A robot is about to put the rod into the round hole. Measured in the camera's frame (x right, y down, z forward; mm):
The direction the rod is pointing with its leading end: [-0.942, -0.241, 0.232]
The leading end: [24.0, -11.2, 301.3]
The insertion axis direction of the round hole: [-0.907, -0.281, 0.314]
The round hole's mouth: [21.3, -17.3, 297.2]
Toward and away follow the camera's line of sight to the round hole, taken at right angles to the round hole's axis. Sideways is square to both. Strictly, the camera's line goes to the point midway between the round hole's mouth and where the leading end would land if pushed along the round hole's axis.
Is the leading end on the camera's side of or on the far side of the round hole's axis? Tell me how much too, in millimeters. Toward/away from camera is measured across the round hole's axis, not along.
4.9 mm to the far side
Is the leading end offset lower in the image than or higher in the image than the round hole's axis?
lower
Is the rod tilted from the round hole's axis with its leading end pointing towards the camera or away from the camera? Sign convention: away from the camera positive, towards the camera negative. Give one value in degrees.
-5
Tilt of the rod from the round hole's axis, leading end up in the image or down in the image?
down
